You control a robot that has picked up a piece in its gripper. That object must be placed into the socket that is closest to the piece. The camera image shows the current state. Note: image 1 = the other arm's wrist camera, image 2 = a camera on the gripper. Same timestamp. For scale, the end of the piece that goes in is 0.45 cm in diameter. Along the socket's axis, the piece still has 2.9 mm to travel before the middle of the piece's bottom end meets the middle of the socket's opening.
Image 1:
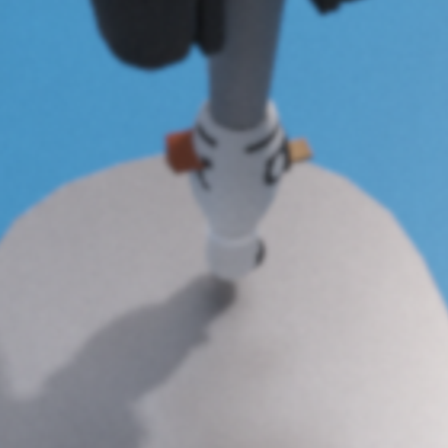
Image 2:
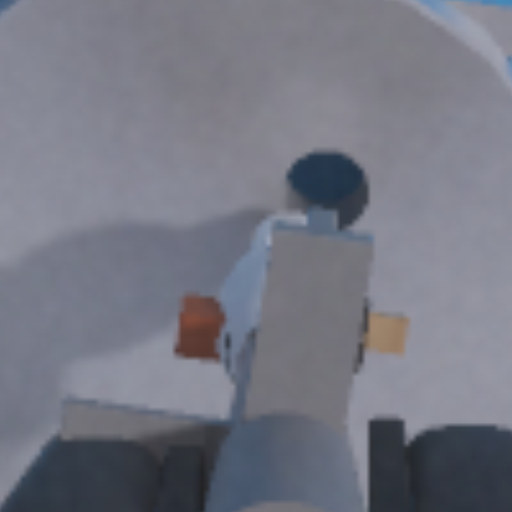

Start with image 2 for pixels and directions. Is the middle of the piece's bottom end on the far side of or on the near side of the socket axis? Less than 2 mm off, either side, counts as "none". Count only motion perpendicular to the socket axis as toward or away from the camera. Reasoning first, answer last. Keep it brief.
Image 2: tip at [289, 248], socket at [325, 192]
Image 1: tip at [230, 260], socket at [237, 250]
Let g be the gap along the axis, d the offset away from image 2's camera, and s the offset to the right in image 2
s ≈ -2.1 mm
In image 2 it looks 3.2 mm out along the axis: 0.27 g + 0.96 d + 0.02 s = 3.2
In image 1 it looks -0.8 mm out along the axis: 0.6 g - 0.7 d + 0.39 s = -0.8
Solving: g = 3.0 mm, d = 2.5 mm
Final answer: Far side
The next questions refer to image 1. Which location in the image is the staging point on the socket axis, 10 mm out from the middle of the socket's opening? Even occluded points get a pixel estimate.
[241, 180]
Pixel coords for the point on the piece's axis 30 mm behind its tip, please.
[243, 9]
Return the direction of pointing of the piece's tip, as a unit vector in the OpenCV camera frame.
[-0.04, 0.53, 0.85]
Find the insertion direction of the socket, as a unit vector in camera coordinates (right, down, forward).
[-0.04, 0.53, 0.85]
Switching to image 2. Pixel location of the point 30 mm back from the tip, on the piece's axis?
[286, 435]
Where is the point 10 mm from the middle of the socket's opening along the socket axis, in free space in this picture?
[326, 242]
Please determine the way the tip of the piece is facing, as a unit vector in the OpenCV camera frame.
[0.00, -0.16, 0.99]
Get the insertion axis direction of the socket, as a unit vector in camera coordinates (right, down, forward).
[0.00, -0.16, 0.99]
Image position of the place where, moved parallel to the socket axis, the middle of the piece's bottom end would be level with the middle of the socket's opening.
[290, 233]
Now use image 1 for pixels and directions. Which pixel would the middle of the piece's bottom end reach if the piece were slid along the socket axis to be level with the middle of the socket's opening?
[229, 279]
